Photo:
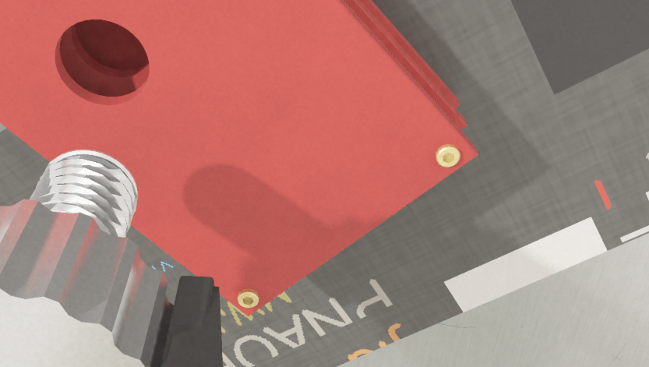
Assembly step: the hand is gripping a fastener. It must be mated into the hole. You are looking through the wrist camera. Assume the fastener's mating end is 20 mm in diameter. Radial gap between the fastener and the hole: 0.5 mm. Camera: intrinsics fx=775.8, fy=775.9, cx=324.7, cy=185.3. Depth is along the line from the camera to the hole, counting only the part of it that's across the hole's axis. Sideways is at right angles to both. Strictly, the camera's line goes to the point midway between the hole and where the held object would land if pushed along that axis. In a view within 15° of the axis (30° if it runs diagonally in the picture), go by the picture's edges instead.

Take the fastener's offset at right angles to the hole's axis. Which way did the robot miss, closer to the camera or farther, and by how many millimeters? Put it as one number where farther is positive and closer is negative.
+14 mm

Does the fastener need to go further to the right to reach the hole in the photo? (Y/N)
N
